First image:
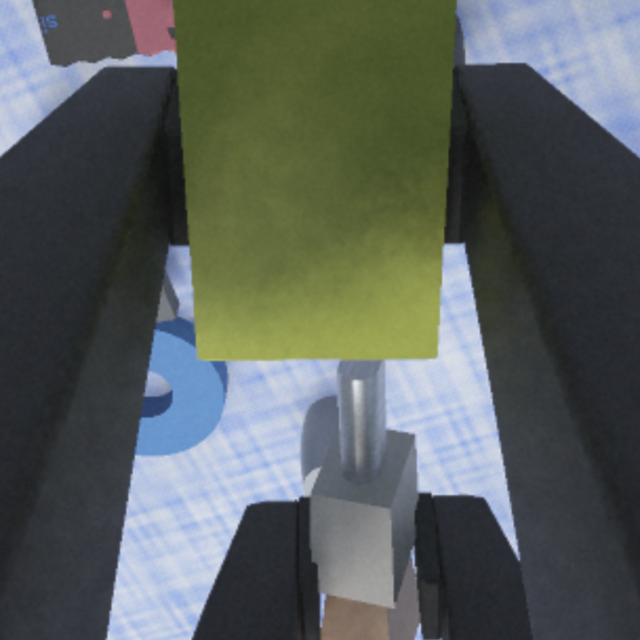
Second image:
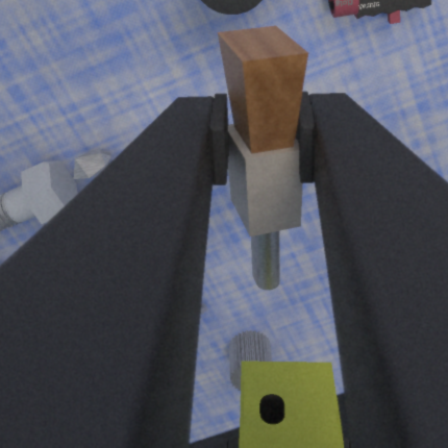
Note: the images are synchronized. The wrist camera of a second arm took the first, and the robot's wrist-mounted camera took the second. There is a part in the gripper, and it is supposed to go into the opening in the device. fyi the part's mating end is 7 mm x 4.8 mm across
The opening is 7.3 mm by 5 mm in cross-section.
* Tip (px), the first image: [360, 360]
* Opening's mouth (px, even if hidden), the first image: [352, 231]
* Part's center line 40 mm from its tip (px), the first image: [368, 607]
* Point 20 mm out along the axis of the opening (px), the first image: [350, 393]
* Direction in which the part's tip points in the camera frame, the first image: [-0.05, -0.86, -0.50]
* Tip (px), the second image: [266, 278]
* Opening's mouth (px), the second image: [272, 408]
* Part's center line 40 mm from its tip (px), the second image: [261, 88]
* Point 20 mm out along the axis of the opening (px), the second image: [274, 331]
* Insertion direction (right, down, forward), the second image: [-0.01, 0.90, 0.43]
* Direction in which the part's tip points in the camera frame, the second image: [0.03, 0.90, 0.44]
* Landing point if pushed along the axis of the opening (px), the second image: [264, 368]
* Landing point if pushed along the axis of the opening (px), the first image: [363, 177]
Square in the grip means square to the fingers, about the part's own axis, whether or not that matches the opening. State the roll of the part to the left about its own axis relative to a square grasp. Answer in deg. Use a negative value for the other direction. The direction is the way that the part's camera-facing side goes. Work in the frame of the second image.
-16.9
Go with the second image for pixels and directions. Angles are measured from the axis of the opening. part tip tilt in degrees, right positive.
2.1
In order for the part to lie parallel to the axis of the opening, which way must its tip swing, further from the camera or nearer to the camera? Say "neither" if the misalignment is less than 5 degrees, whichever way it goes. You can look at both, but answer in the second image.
neither
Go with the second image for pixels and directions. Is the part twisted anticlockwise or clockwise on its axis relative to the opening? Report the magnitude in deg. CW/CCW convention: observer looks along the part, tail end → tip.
Anticlockwise, 16.9 degrees
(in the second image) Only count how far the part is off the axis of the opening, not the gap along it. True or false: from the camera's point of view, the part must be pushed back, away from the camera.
False
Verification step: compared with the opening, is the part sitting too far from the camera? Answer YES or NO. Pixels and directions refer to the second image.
YES
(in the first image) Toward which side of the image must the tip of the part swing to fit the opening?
Right
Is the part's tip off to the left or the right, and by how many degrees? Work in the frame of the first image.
The left, 2.1°
